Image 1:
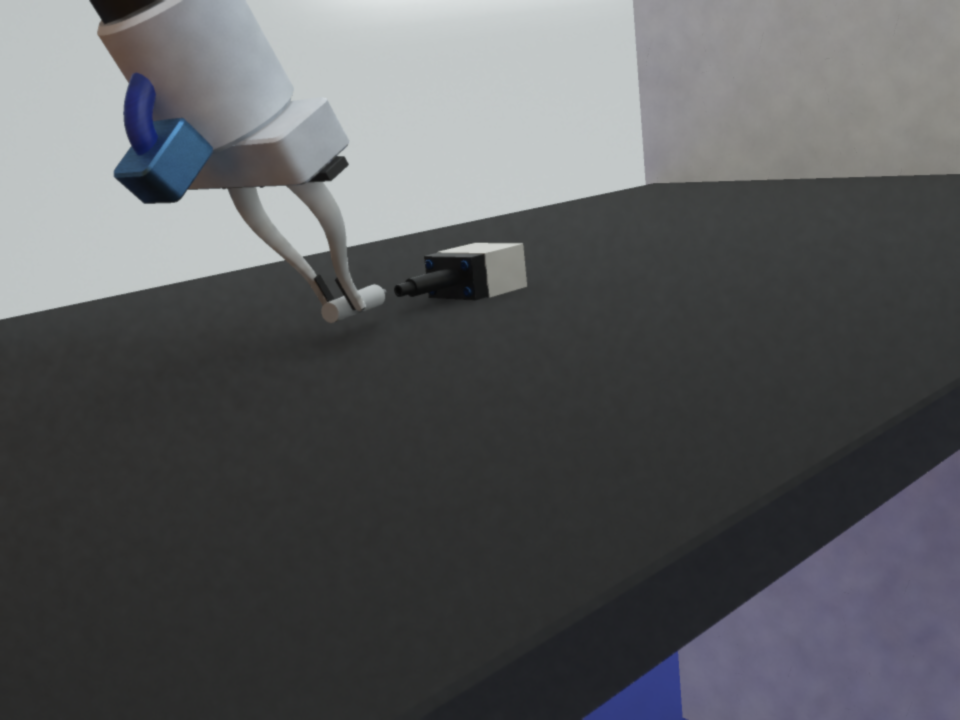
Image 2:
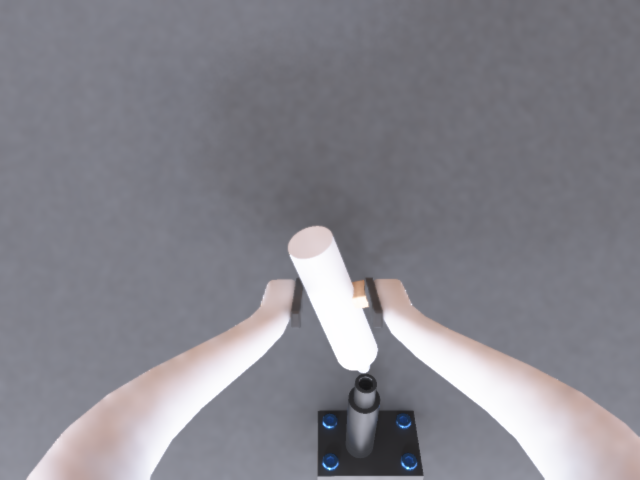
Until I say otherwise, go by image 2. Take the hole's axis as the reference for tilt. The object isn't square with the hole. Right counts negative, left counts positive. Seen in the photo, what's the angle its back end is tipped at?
16°

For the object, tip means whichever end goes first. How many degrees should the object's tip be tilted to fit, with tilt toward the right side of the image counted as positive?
-16°

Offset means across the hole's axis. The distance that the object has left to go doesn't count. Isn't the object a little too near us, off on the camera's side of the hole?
Yes

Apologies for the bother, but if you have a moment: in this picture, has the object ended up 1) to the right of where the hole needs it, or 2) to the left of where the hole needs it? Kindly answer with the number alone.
2

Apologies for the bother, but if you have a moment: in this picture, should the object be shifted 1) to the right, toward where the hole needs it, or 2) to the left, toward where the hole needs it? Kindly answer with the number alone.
1
